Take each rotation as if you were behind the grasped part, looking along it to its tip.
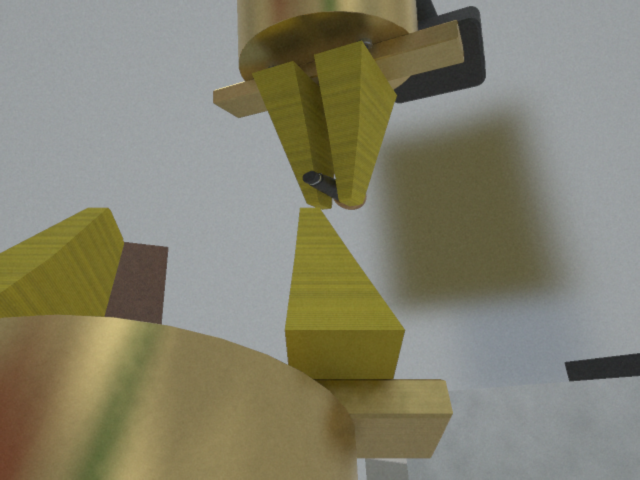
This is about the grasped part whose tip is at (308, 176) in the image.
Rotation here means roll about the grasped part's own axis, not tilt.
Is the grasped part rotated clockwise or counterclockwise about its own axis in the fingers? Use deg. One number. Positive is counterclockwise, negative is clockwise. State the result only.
-18
